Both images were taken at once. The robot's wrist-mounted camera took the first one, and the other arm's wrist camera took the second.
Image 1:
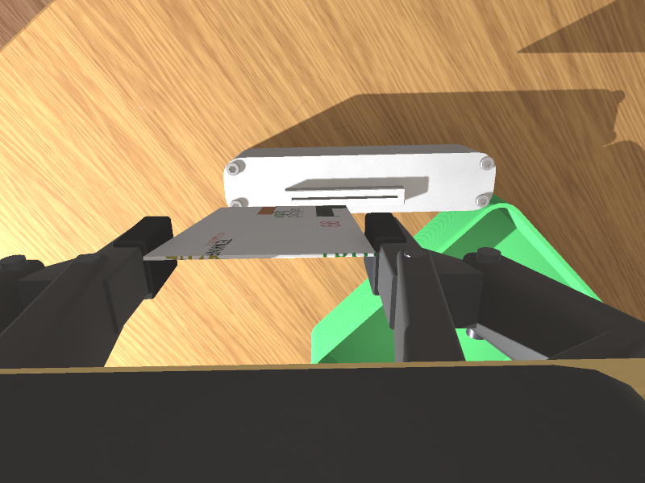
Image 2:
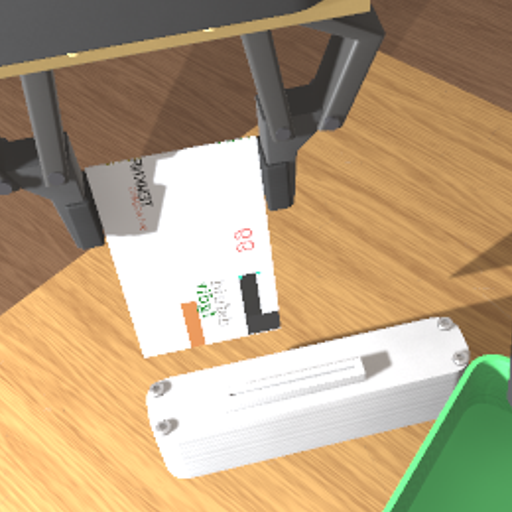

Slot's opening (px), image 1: (344, 197)
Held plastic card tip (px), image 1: (283, 207)
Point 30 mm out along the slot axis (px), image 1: (349, 214)
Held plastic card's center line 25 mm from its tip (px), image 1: (279, 216)
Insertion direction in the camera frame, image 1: [-0.01, -0.33, 0.94]
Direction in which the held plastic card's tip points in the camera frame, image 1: [-0.01, -0.21, 0.98]
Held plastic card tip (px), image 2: (213, 342)
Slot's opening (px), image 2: (293, 380)
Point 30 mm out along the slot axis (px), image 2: (288, 338)
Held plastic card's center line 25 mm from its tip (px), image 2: (202, 295)
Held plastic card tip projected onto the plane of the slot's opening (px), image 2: (223, 387)
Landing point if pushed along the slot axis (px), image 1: (287, 190)
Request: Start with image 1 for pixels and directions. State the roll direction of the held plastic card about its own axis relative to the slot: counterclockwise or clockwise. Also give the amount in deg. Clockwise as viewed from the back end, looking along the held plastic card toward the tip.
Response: 0°
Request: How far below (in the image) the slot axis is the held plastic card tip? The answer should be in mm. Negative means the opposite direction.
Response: -4
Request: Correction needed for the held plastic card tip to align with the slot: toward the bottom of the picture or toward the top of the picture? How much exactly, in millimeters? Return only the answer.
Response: Down, 4 mm
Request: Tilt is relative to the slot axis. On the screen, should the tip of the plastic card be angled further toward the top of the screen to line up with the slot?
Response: Yes
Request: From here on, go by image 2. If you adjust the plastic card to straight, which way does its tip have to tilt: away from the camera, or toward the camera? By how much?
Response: Away from the camera, 7 degrees
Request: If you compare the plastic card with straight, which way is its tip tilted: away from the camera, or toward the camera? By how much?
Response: Toward the camera, 7 degrees
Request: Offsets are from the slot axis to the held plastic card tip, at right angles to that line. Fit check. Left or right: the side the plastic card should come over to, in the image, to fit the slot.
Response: Right
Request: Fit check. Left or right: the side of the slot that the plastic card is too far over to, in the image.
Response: Left
